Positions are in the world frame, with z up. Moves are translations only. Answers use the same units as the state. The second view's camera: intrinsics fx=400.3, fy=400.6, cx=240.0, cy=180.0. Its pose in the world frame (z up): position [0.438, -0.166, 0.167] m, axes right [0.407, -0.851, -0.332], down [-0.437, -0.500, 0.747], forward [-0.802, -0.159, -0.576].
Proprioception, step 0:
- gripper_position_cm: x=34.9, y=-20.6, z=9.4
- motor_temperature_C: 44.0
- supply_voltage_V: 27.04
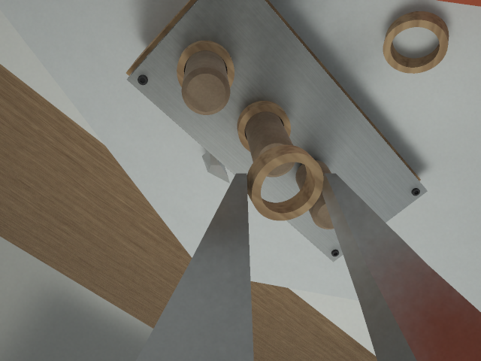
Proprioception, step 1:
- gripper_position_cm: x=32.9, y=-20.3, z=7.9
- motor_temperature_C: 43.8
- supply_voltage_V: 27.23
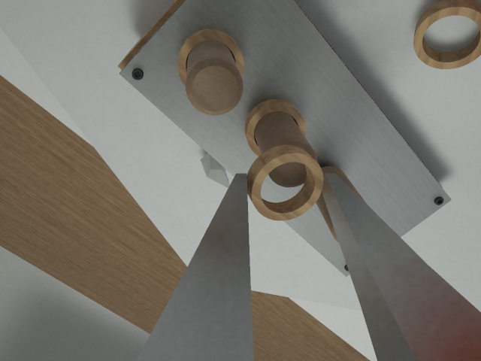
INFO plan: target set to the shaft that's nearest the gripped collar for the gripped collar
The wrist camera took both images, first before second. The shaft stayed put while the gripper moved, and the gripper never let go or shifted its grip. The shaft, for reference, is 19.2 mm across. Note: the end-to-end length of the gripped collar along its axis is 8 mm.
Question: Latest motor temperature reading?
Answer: 43.8 C
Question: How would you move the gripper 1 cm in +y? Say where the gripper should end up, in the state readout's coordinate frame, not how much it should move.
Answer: x=32.9, y=-19.3, z=7.9
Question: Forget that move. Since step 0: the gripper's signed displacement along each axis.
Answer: x=-2.0, y=0.3, z=-1.5
